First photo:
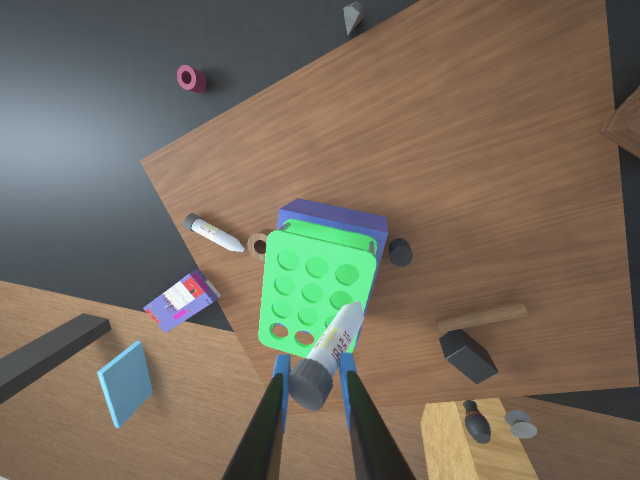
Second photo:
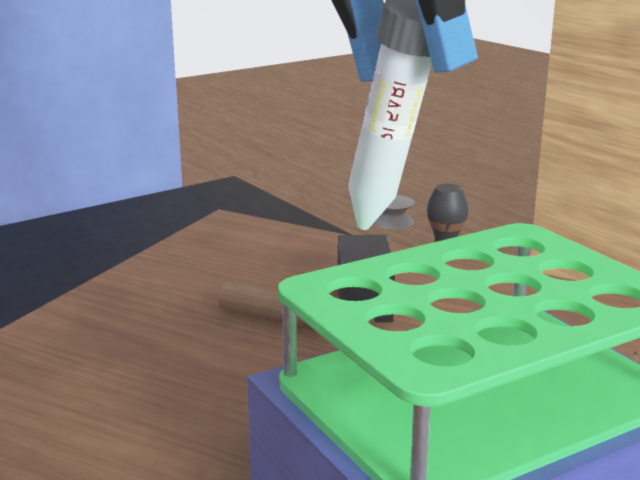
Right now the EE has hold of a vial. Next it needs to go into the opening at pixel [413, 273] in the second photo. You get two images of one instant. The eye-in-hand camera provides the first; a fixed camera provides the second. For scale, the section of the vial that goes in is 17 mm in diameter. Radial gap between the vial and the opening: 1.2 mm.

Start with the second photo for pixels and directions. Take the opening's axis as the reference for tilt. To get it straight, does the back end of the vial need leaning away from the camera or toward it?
Away from the camera

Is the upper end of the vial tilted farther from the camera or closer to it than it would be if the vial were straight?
closer

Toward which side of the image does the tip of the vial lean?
Left

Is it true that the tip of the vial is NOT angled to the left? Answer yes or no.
no

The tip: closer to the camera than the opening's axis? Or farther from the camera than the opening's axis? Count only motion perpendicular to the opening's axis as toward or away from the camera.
Farther

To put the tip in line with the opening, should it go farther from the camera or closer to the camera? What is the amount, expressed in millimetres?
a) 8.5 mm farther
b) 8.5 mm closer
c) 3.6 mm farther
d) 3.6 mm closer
d

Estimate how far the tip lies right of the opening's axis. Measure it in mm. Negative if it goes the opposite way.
-18.4
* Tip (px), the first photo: [359, 303]
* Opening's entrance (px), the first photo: [341, 301]
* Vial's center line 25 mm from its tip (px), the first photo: [346, 323]
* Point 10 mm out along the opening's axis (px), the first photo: [339, 308]
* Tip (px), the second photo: [363, 226]
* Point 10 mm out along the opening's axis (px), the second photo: [414, 248]
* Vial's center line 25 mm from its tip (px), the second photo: [378, 165]
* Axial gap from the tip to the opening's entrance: 16.2 mm
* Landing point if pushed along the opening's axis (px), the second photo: [362, 267]
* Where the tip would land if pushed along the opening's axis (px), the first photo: [360, 292]

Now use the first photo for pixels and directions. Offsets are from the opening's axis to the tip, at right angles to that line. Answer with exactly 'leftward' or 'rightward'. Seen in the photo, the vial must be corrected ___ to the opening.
leftward

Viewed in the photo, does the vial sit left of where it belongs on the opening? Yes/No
No

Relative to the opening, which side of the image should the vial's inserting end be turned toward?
Left

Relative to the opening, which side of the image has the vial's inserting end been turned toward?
Right
